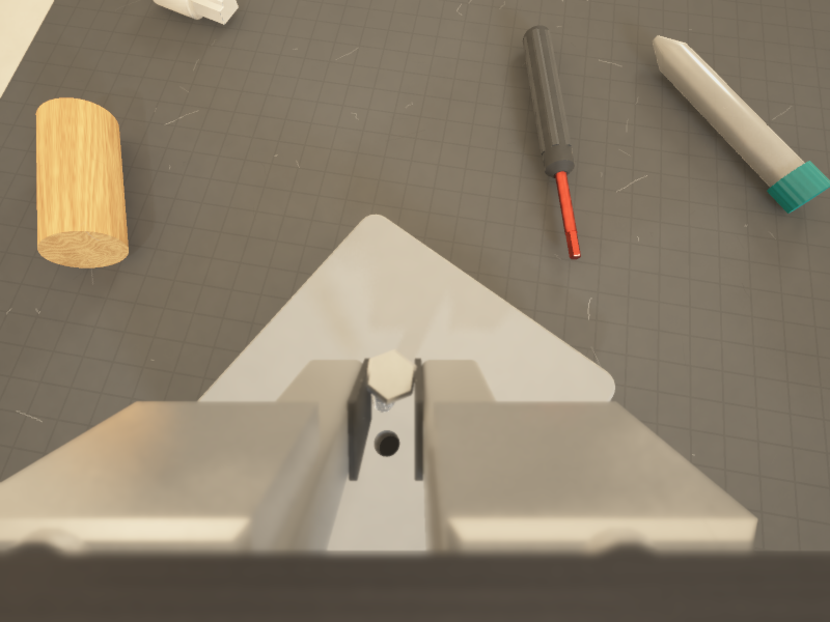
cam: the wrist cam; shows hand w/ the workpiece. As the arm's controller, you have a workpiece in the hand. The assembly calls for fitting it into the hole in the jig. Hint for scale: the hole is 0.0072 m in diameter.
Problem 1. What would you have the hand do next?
Tilt the workpiece's rear end 5.9° left, pivoting on its tip. Shift the workpiece 0.6 mm right and 10.3 mm down in the image. Then slide it straight in.

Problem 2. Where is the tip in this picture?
x=383, y=401

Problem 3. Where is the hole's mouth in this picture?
x=386, y=443

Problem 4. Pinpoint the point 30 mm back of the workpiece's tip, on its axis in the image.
x=389, y=381

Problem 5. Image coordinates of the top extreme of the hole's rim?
x=387, y=430

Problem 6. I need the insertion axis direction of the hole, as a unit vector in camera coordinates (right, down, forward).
[0.00, 0.32, 0.95]

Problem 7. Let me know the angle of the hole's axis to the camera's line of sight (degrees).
4.6°

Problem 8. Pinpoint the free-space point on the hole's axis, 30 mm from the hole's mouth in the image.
x=379, y=435

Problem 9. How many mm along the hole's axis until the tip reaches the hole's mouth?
Hard to tell from nearly end-on: probably 1 to 16 mm. A look from the side would settle it.

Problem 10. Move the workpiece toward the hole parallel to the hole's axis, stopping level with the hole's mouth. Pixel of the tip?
x=385, y=405
